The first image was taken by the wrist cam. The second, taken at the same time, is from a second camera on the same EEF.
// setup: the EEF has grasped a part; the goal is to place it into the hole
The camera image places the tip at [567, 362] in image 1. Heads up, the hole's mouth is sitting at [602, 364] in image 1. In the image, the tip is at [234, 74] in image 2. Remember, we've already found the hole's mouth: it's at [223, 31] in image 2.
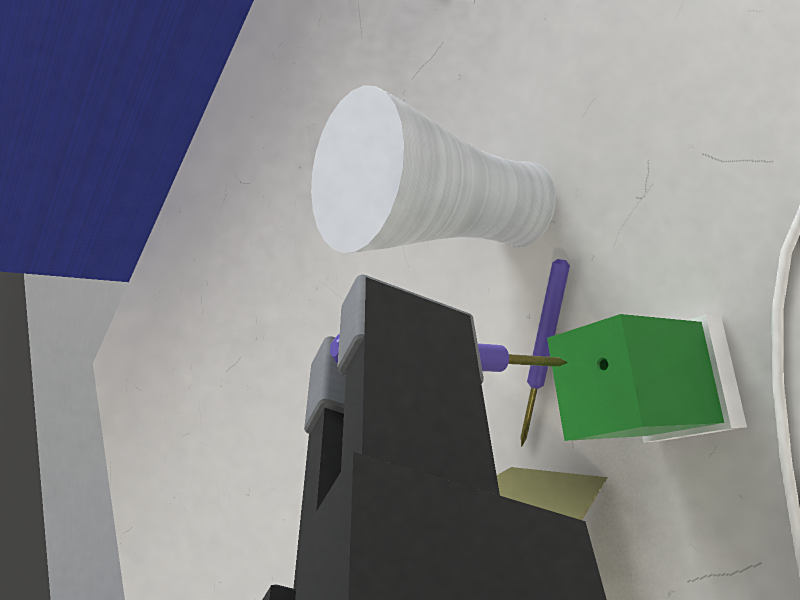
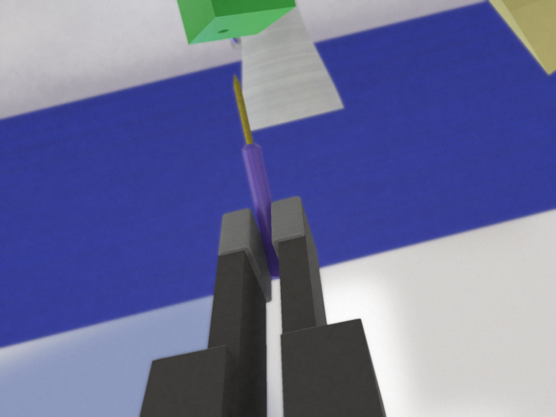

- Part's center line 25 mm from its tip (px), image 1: [497, 358]
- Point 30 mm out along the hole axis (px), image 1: [523, 362]
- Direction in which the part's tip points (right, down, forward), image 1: [0.79, 0.09, 0.61]
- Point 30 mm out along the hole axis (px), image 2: [246, 124]
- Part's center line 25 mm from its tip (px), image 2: [251, 150]
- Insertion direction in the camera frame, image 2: [-0.23, -0.96, -0.18]
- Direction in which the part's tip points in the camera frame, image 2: [-0.21, -0.96, -0.18]
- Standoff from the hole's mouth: 13.6 mm
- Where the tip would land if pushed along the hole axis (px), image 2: [223, 31]
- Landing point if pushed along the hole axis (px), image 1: [601, 363]

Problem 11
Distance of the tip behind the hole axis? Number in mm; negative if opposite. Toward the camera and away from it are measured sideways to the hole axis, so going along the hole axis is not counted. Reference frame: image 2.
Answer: 0.5

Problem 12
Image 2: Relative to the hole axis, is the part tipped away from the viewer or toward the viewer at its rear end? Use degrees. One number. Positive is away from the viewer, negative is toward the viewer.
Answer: 0

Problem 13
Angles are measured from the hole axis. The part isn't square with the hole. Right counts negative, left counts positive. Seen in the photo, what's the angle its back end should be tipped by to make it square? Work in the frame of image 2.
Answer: -2°

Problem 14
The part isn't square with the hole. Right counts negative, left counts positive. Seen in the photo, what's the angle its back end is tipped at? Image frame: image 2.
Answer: 2°

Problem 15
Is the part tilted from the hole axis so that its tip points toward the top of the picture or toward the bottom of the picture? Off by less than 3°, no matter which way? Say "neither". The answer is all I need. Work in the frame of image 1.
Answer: neither

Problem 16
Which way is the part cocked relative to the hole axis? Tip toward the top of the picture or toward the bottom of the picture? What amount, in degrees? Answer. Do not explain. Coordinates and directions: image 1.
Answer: 1° down
